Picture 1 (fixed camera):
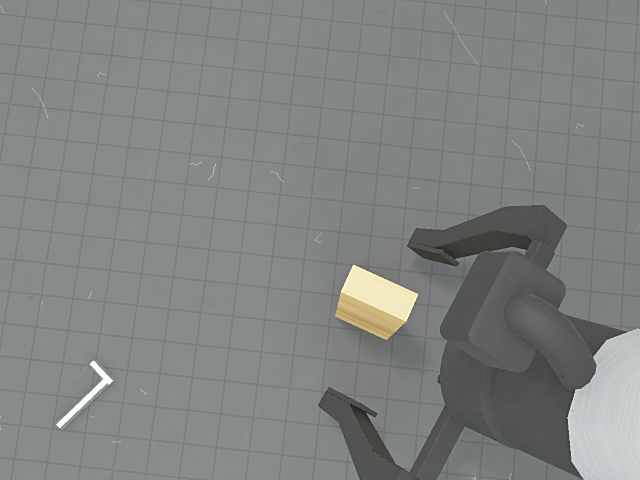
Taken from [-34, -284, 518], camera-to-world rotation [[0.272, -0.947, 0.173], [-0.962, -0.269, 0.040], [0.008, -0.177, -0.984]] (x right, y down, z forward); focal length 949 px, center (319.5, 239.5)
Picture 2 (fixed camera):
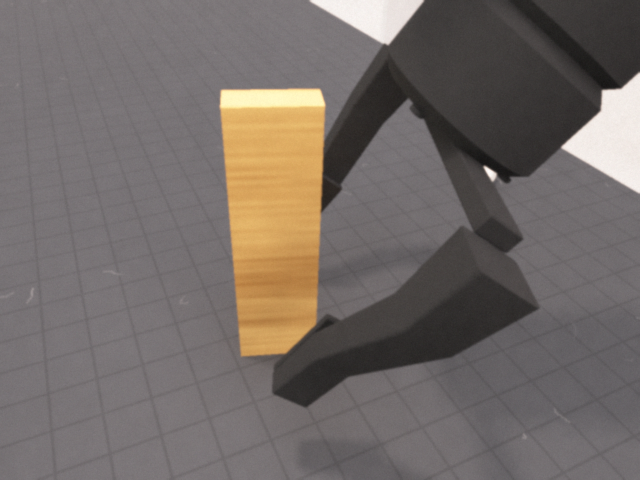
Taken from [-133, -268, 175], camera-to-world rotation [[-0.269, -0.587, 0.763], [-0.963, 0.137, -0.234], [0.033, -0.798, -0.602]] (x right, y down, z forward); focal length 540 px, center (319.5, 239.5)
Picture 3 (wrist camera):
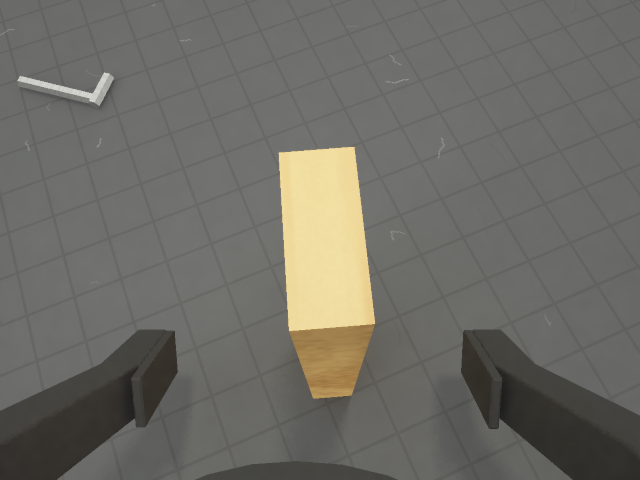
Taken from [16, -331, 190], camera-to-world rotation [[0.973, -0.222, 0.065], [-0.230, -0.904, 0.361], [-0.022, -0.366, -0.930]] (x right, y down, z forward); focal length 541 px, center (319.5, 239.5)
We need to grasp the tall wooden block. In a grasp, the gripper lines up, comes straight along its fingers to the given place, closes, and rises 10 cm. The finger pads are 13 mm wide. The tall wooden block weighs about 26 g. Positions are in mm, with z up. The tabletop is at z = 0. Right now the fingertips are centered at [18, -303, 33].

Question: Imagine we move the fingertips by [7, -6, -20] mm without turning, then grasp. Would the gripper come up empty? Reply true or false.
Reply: false

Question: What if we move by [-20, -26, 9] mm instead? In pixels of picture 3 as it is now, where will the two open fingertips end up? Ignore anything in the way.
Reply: [101, 463] and [425, 465]
